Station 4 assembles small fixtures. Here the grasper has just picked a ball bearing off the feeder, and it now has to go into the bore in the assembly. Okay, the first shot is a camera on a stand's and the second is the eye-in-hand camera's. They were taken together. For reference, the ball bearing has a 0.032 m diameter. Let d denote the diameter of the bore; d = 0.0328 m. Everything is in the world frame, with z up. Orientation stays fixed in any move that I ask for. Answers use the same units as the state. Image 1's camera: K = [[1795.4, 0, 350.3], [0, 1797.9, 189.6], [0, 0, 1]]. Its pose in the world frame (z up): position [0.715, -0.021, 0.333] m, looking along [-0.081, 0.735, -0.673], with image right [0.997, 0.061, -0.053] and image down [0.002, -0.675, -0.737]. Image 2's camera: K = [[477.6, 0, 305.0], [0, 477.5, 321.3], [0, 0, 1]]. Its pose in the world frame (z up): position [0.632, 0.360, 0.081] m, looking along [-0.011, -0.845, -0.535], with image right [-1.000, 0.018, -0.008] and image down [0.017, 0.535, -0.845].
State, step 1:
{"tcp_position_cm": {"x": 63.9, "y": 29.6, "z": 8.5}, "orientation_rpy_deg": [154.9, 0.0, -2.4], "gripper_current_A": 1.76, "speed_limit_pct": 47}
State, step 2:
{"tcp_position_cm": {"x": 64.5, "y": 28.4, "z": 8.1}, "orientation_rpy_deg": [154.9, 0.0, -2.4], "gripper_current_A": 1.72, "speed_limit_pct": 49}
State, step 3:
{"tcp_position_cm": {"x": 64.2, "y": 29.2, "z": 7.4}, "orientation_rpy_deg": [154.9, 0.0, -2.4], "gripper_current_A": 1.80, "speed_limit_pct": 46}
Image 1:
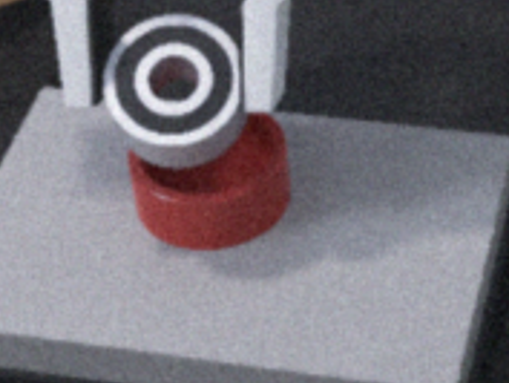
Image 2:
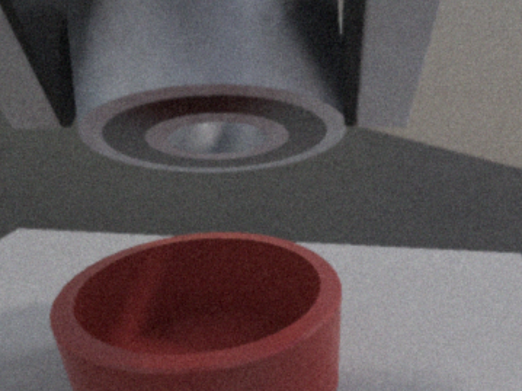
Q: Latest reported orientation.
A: [154.9, 0.0, -2.4]

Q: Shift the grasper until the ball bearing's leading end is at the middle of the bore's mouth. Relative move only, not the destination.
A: {"x": 0.4, "y": 0.5, "z": -1.8}
